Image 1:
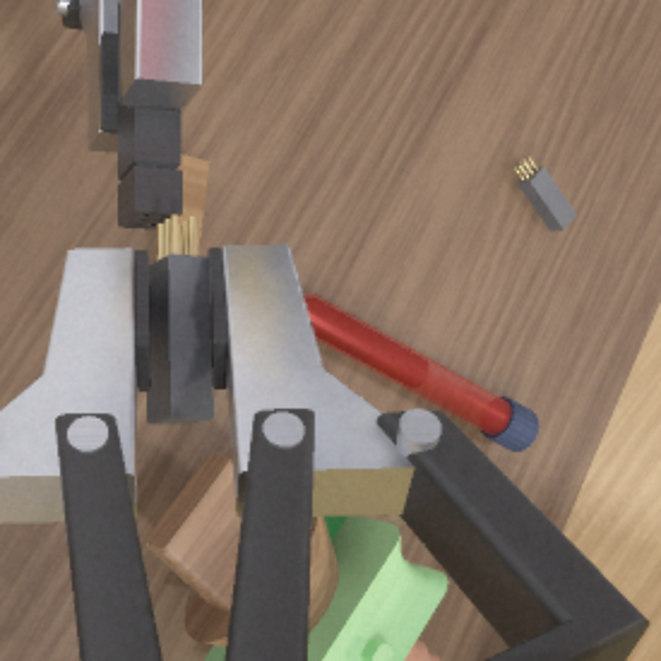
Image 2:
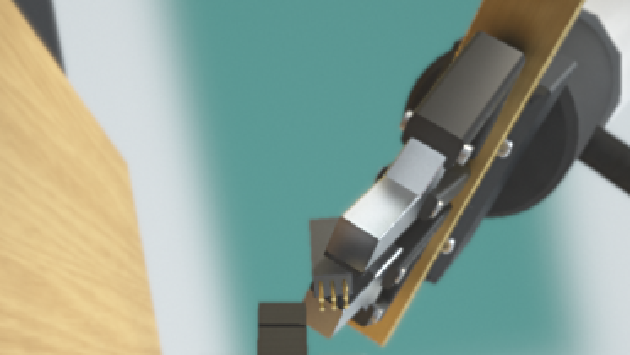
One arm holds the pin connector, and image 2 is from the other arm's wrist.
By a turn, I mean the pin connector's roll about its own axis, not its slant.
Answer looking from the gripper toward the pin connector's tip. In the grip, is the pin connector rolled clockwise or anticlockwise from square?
Clockwise
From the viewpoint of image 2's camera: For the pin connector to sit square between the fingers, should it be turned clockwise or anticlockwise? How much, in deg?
Clockwise, 23°
